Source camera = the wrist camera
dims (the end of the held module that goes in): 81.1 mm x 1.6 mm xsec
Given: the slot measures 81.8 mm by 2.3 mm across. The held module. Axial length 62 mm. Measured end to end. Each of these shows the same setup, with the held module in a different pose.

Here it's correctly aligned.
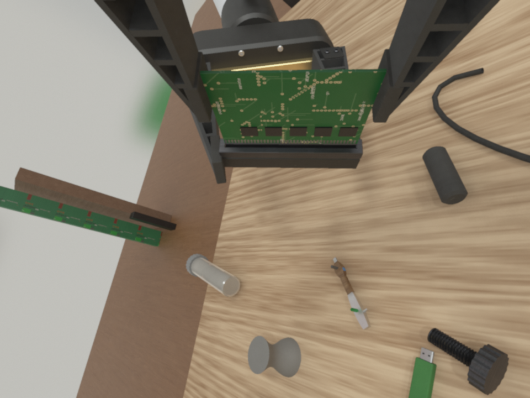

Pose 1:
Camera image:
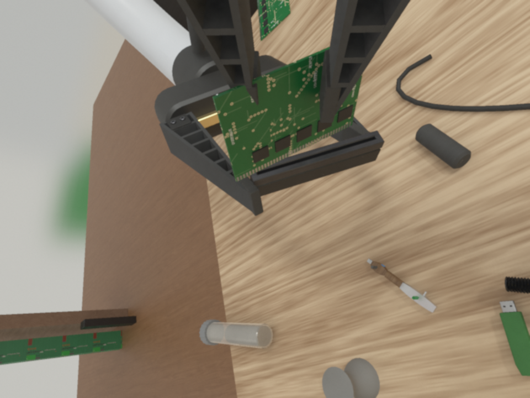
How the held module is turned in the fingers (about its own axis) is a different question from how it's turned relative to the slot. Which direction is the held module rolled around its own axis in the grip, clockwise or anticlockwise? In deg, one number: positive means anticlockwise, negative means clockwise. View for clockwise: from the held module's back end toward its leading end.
+32

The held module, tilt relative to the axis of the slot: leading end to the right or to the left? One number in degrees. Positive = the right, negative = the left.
+4

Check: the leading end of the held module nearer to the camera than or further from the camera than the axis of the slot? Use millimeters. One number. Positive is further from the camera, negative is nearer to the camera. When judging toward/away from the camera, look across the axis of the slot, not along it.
-7.7

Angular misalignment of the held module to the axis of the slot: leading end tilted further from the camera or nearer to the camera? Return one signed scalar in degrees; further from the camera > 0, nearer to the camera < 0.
-3
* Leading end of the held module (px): [296, 151]

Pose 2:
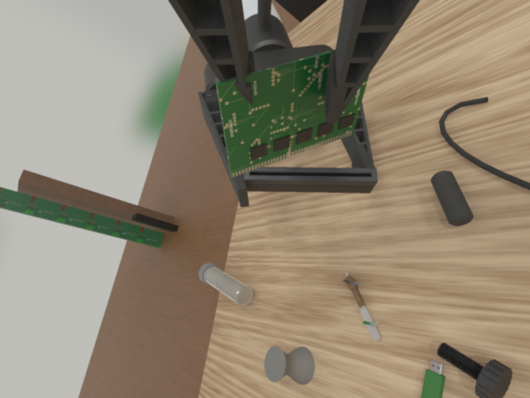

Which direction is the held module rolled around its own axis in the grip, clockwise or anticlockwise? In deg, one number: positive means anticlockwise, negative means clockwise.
+28

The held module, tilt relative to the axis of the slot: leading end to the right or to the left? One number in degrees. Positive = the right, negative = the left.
-1

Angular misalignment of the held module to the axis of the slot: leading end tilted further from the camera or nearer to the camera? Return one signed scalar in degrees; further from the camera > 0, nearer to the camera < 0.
-15
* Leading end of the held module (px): [294, 154]

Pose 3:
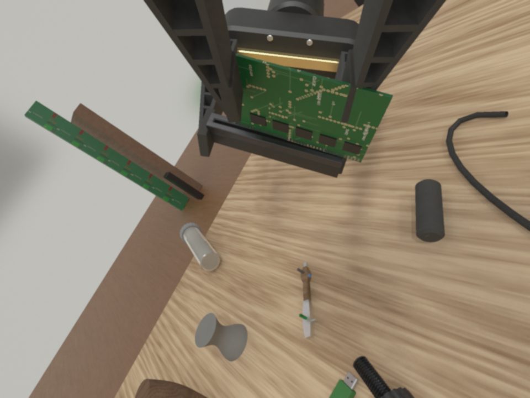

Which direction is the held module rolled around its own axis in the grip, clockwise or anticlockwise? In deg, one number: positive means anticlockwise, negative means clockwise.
-19

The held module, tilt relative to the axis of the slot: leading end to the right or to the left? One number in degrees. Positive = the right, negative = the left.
0

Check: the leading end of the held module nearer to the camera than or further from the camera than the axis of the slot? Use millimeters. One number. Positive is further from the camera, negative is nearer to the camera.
-4.4

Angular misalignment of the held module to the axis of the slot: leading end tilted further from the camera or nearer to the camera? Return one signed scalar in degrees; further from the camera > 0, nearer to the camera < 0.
0
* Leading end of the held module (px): [296, 141]
